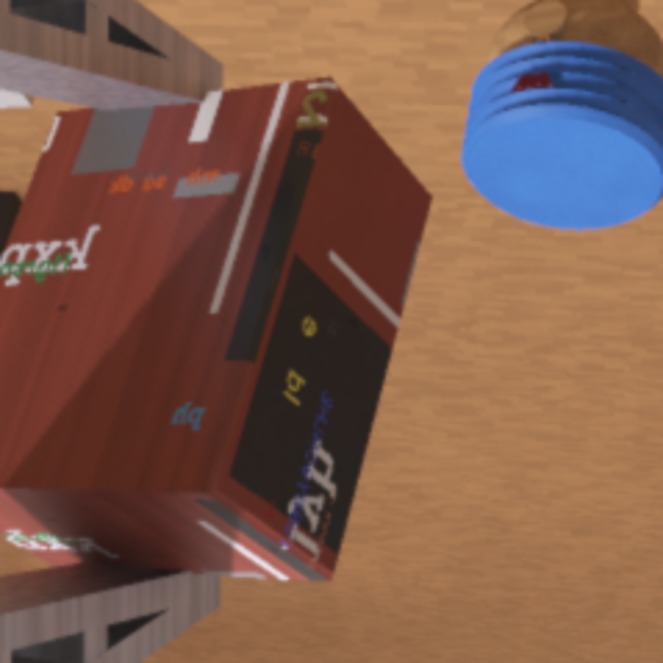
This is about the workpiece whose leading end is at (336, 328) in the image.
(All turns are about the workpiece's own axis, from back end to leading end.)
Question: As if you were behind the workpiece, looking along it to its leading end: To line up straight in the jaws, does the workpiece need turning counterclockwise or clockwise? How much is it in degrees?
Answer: clockwise, 28.1°
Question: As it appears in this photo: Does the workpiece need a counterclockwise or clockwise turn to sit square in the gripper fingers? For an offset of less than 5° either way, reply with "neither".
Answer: counterclockwise
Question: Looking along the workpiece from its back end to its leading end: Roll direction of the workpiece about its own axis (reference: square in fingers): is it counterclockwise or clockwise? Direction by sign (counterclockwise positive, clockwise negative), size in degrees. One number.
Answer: 28.1
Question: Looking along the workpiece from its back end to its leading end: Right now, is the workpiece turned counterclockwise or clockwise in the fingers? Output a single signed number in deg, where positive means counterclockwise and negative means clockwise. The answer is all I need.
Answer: 28.1
